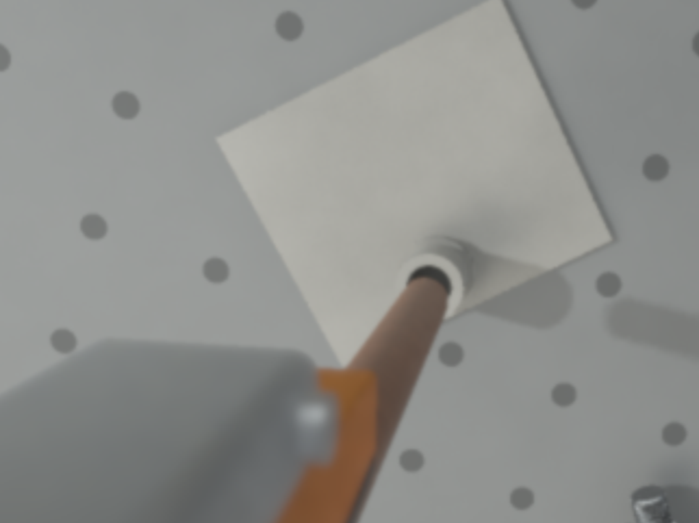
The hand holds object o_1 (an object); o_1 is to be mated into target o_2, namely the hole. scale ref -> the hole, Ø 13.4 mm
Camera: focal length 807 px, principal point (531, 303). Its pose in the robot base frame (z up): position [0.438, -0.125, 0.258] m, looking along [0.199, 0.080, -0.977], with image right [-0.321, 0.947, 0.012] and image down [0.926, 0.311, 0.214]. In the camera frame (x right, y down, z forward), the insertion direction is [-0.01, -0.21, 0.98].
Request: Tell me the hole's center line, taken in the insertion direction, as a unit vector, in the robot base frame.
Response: [0.00, 0.00, -1.00]
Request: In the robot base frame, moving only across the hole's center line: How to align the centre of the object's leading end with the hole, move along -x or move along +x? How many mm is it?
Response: 0.7 mm +x
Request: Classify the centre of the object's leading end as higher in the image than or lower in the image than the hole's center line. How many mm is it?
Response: 0.3 mm higher
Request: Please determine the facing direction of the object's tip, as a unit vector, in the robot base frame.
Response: [0.01, 0.00, -1.00]
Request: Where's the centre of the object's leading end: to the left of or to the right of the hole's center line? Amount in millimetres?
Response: 1.2 mm right
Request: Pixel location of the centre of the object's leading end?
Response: (424, 301)
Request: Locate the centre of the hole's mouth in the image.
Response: (429, 287)
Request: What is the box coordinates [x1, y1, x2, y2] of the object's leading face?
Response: [400, 278, 448, 324]
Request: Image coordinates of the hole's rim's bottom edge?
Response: (429, 310)
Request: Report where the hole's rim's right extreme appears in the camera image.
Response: (452, 287)
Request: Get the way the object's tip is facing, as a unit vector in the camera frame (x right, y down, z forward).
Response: [-0.01, -0.21, 0.98]
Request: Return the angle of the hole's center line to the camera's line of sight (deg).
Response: 13
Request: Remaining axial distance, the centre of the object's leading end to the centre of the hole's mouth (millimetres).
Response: Can't tell exactly when looking along the axis: probably 17 to 41 mm. A look from the side would help.
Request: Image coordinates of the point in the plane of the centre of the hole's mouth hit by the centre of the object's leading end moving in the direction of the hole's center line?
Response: (433, 286)
